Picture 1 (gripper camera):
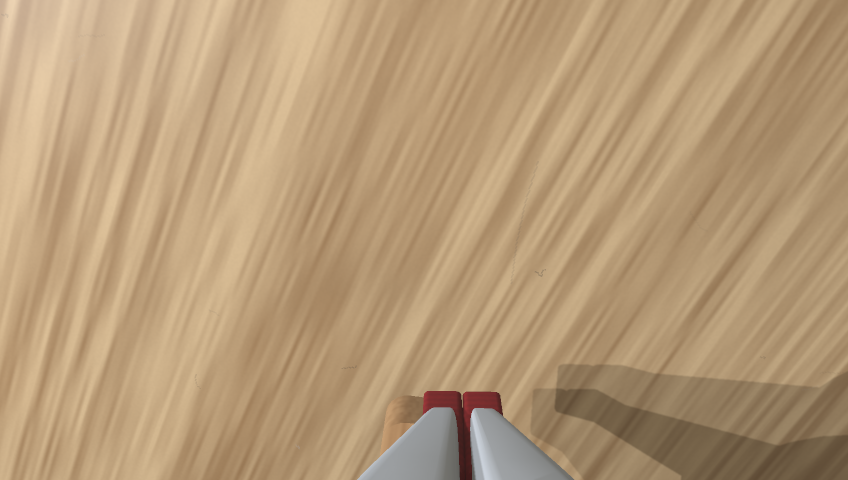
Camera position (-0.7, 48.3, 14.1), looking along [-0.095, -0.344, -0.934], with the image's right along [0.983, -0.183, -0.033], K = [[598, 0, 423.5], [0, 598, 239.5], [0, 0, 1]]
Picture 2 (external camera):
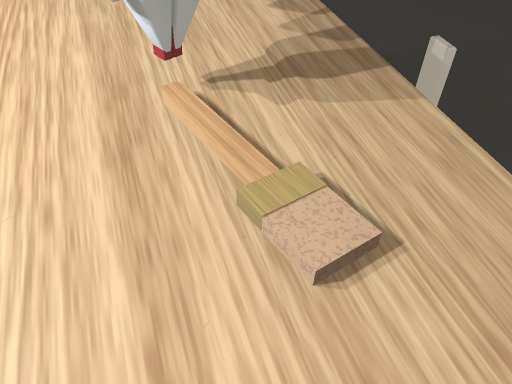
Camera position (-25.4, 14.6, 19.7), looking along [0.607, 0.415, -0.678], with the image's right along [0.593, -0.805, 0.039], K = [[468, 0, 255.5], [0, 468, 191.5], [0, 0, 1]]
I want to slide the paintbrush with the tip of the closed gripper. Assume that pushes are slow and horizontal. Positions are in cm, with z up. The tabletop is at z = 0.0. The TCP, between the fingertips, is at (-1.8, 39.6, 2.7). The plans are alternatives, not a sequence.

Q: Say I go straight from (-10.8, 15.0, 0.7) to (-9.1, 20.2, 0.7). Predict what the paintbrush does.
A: It slides along with almost no turn.

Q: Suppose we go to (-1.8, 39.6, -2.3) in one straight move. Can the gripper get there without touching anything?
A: No.

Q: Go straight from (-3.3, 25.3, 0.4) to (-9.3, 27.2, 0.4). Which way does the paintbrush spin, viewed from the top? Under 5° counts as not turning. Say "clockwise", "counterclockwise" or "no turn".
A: clockwise

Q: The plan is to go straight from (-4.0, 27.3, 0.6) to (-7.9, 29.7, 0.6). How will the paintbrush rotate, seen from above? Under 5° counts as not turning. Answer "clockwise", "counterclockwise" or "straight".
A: counterclockwise

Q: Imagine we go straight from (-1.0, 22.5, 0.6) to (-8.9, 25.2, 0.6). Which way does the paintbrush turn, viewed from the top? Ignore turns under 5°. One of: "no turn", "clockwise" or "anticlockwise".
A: clockwise

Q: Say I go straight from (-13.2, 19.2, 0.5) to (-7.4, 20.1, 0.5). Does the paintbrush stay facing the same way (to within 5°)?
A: No

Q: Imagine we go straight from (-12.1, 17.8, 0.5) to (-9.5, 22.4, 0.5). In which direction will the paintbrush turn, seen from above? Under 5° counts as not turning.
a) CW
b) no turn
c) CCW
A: b

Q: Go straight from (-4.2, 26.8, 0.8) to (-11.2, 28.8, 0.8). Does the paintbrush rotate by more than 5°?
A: Yes.

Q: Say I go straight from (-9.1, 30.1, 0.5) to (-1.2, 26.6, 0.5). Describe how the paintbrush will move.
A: It slides, and turns clockwise by about 45° (seen from above).

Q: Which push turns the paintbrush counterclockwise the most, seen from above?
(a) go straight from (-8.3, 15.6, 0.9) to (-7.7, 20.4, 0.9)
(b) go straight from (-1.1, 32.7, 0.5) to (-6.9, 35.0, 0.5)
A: (b)

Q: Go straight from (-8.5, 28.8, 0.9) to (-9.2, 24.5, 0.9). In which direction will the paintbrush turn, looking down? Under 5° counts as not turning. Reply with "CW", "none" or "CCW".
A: CCW
